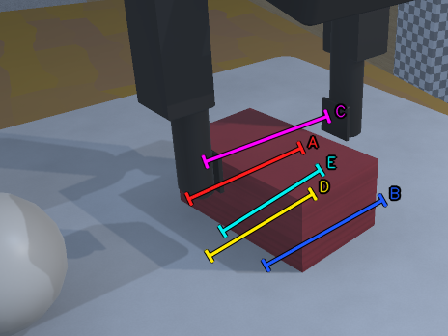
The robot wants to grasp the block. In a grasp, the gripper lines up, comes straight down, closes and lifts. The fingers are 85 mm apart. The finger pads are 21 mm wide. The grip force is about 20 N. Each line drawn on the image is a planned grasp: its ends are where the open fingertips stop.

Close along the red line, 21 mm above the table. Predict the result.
It's held firmly, and lifts cleanly.
